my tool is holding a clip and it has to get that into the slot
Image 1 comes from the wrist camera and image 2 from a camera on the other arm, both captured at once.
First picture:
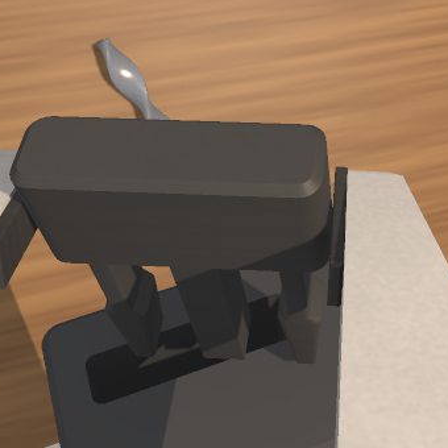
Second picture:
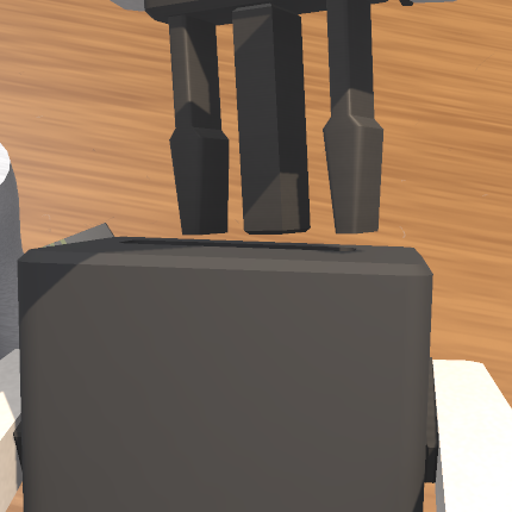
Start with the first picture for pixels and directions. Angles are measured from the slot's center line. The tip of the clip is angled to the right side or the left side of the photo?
It is angled to the right side.

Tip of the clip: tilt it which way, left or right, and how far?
4° to the left

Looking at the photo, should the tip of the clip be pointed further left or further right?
It should be pointed further left.

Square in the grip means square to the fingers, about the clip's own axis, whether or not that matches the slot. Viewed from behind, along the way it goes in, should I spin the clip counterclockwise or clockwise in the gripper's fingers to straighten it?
counterclockwise

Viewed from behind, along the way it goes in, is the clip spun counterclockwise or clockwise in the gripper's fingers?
clockwise

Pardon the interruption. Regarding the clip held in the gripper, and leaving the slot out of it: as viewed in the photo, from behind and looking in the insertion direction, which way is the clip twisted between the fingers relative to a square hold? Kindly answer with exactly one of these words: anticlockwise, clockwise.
clockwise

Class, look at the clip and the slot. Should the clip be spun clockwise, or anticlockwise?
anticlockwise

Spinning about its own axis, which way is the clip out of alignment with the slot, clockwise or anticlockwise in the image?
It's out clockwise.

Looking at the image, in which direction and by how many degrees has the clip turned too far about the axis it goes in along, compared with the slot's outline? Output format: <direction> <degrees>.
clockwise 26

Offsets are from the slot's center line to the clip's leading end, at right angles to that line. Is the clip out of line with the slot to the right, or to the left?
right

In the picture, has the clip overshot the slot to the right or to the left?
It has overshot to the right.
